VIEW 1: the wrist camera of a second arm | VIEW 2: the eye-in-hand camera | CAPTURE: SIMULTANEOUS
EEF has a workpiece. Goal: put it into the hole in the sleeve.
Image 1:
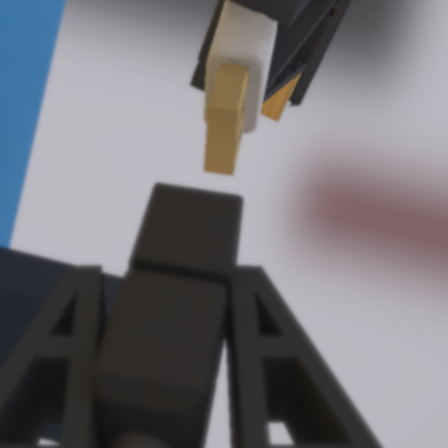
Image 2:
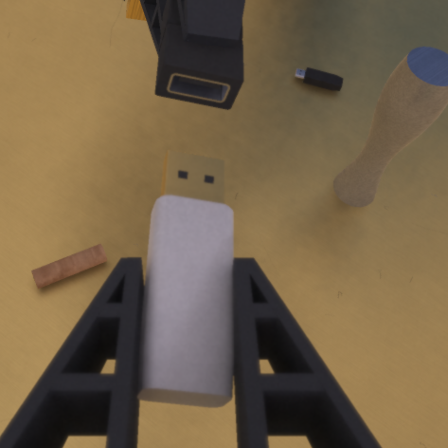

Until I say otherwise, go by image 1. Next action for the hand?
It's lined up and straight, so push it straight in.
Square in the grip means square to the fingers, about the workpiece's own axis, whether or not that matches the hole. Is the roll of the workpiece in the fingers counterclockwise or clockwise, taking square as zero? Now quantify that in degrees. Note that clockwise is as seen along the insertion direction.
14 degrees clockwise
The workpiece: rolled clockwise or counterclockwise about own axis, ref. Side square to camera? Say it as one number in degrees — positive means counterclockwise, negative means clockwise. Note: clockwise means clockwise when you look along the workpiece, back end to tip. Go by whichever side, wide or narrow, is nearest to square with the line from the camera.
-7
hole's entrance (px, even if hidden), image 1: (195, 241)
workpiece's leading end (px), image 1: (220, 143)
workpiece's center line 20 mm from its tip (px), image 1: (239, 67)
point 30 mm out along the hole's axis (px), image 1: (230, 103)
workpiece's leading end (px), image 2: (194, 160)
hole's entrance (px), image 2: (198, 88)
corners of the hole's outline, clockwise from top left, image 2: (173, 74), (228, 86), (222, 101), (168, 90)
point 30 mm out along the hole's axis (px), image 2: (194, 200)
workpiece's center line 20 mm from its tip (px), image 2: (190, 247)
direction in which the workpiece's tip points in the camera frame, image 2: [0.04, -0.81, 0.58]
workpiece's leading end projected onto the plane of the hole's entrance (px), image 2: (197, 87)
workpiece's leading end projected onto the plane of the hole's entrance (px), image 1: (195, 243)
